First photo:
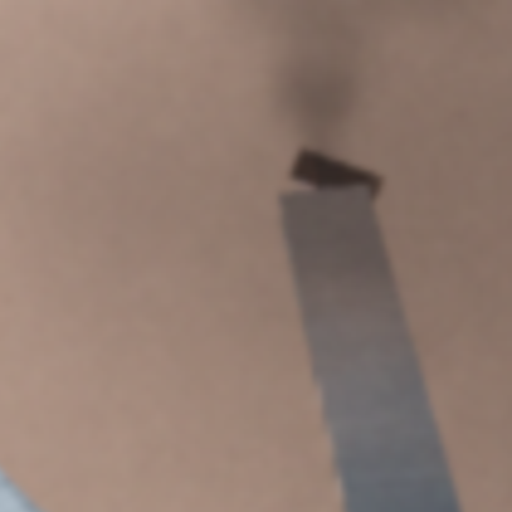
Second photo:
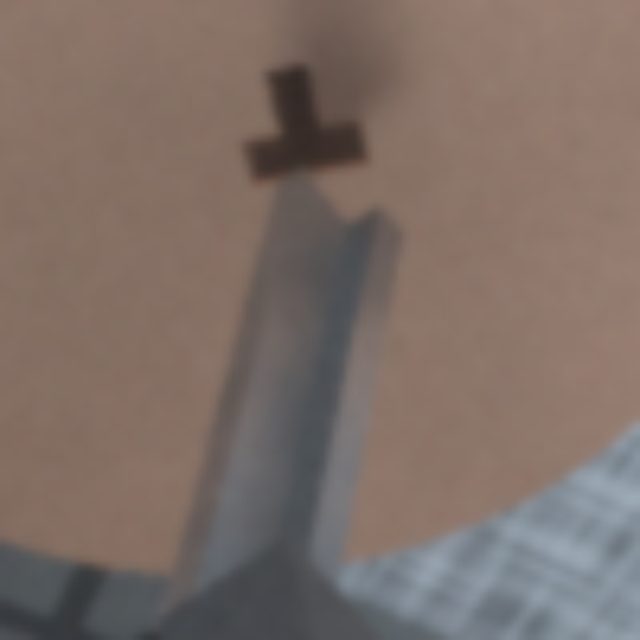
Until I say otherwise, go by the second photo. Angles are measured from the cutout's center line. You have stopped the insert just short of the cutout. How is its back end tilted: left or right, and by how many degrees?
Left, 5°
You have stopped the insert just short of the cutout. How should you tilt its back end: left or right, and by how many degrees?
Right, 5°
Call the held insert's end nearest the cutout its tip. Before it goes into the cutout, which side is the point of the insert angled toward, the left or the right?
It's angled toward the right.
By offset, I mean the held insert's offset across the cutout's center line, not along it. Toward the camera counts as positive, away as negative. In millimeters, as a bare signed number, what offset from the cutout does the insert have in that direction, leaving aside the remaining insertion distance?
-2
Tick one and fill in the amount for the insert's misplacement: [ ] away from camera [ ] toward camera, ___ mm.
Away from camera, 2 mm
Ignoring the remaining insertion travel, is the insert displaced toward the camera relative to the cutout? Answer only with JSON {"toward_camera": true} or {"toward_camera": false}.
{"toward_camera": false}
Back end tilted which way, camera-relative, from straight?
Away from the camera.
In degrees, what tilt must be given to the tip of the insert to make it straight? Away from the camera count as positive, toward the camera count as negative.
+2°
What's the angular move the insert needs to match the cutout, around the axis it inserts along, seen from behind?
24 degrees clockwise
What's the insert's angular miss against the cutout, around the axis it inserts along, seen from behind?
24 degrees counterclockwise
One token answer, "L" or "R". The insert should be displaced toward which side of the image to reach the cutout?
L
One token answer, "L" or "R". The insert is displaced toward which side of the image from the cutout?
R
